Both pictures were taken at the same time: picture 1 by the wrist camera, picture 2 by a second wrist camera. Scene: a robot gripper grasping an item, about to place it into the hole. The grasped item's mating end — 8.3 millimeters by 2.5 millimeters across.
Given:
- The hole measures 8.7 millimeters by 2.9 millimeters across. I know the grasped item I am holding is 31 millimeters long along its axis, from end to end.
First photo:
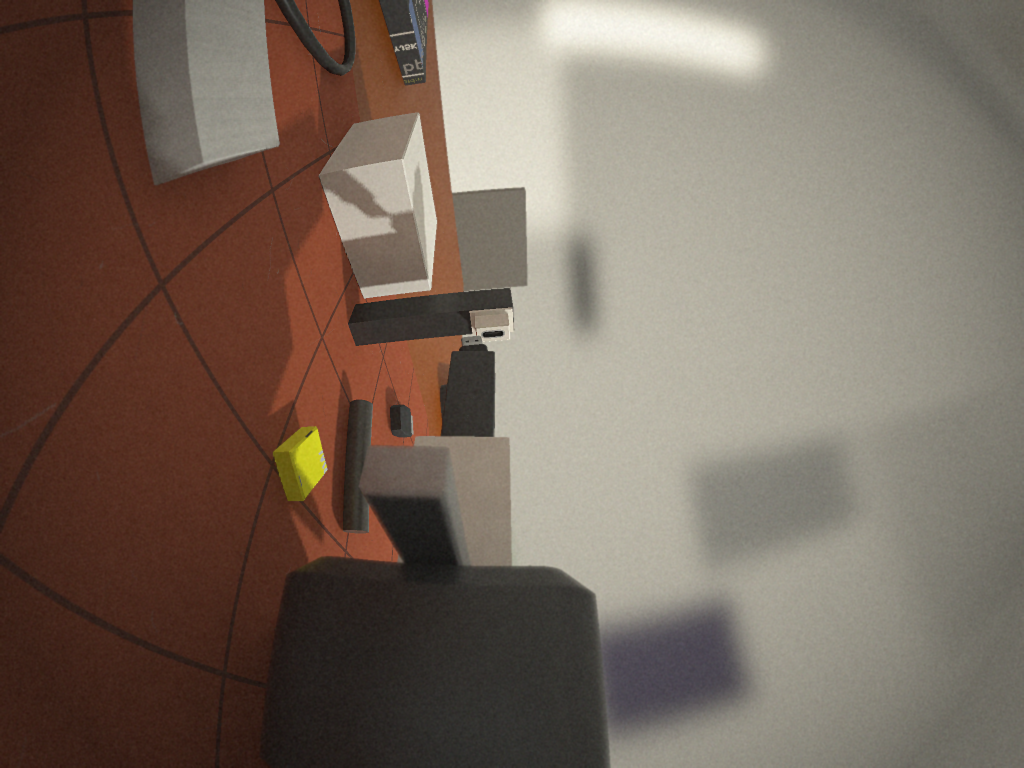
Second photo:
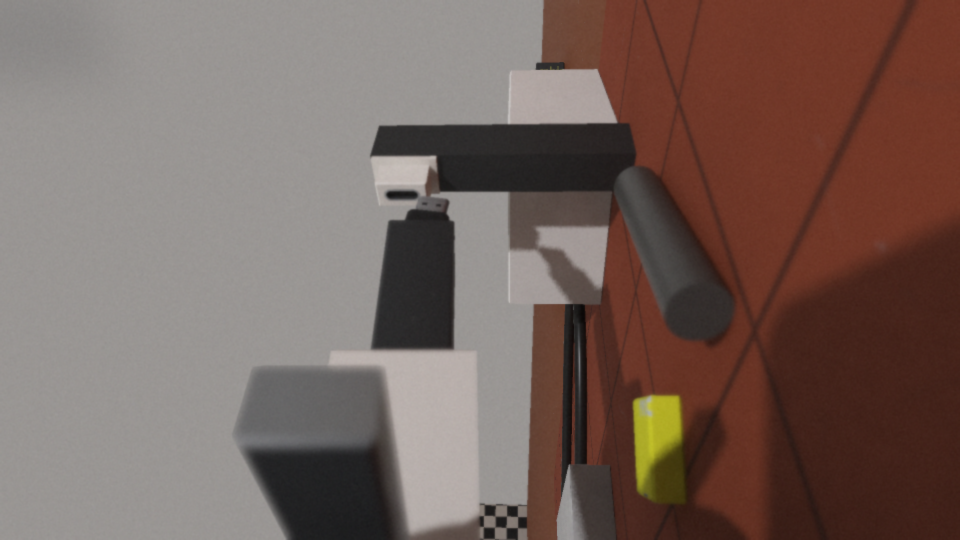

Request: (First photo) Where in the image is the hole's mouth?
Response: (493, 334)
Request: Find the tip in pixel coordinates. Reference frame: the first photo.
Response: (471, 338)
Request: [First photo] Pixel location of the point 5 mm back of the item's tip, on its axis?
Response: (472, 346)
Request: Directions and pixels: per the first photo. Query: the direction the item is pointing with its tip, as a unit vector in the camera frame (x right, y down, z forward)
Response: [-0.18, -0.70, 0.70]
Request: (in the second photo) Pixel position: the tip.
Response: (434, 200)
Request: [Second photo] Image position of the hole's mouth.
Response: (402, 195)
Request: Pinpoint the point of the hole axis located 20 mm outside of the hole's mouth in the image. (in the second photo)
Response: (390, 246)
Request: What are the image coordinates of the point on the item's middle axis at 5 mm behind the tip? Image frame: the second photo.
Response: (430, 212)
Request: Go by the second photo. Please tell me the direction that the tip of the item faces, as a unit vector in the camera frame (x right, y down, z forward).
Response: [0.14, -0.71, 0.69]
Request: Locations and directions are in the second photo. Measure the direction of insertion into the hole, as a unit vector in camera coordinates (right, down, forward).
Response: [0.05, -0.71, 0.70]
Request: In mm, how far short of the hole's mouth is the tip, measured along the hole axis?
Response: 2 mm
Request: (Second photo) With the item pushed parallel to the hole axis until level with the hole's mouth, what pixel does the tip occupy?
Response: (434, 195)
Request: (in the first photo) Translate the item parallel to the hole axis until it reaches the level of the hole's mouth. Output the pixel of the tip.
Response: (471, 335)
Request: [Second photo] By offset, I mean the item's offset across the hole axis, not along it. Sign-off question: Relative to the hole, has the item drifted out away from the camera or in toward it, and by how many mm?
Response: In toward the camera, 2 mm
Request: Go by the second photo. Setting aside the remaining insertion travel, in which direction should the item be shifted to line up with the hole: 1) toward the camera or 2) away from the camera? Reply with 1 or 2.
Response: 2
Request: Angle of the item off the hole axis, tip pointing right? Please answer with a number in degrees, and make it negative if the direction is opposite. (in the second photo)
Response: 5
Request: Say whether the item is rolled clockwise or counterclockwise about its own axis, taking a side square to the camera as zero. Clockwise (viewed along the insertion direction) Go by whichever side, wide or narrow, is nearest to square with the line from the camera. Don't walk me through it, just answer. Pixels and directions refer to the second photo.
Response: counterclockwise
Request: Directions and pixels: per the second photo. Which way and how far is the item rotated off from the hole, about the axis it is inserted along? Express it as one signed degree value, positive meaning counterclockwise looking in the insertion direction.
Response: -4°
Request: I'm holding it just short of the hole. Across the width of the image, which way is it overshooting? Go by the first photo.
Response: To the left.
